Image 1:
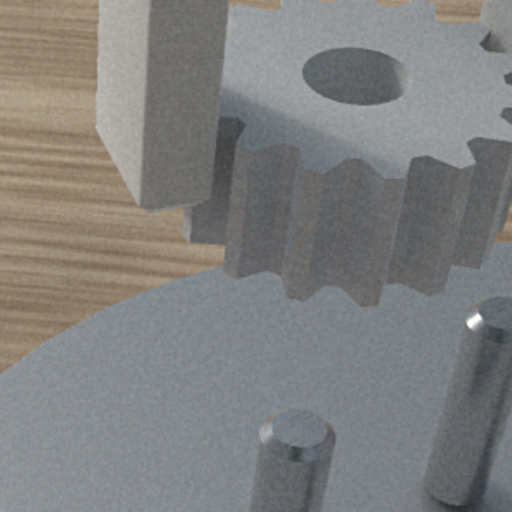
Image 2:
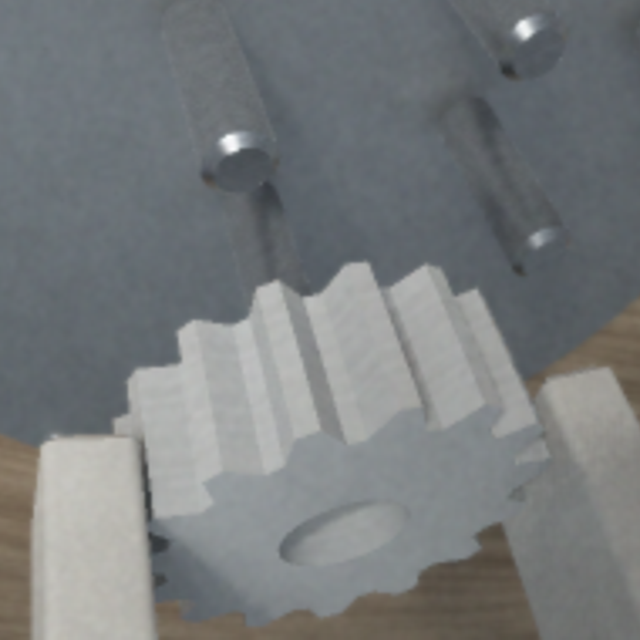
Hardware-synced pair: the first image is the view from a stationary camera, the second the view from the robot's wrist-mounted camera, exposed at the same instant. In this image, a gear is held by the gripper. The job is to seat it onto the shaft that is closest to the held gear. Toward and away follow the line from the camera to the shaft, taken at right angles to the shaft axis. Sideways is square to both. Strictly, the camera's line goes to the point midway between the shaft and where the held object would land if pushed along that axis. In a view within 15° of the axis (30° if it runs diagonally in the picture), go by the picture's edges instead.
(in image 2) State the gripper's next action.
It's lined up and straight, so slide it straight on.
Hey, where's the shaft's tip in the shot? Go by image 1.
(299, 427)
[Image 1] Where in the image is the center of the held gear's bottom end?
(335, 201)
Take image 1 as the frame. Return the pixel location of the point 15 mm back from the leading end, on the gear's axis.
(352, 103)
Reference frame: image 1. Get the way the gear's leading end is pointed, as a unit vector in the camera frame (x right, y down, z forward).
[-0.01, 0.65, 0.76]
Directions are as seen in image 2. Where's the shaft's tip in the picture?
(243, 171)
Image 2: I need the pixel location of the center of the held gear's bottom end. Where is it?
(309, 398)
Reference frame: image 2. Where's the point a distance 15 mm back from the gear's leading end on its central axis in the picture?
(336, 504)
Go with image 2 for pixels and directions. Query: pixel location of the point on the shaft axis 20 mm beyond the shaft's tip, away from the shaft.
(272, 268)
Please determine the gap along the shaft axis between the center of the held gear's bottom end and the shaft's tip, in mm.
42 mm
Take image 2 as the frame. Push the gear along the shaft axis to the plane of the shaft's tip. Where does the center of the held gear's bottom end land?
(242, 169)
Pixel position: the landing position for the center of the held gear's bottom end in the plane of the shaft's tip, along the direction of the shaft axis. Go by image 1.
(297, 426)
